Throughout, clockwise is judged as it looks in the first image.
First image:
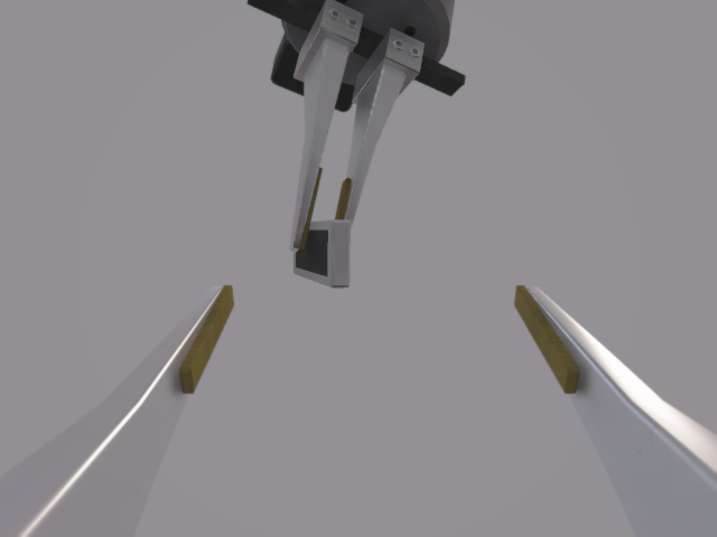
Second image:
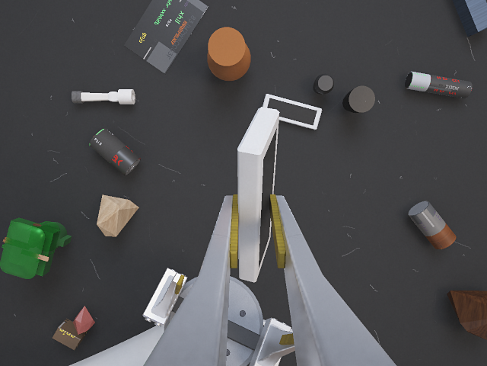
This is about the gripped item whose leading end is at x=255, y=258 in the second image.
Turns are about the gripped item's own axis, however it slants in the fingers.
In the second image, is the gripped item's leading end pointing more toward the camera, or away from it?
away

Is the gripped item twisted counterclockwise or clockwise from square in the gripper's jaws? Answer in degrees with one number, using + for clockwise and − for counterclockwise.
-17.0

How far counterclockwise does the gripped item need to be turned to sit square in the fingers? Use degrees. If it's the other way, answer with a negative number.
-17.0
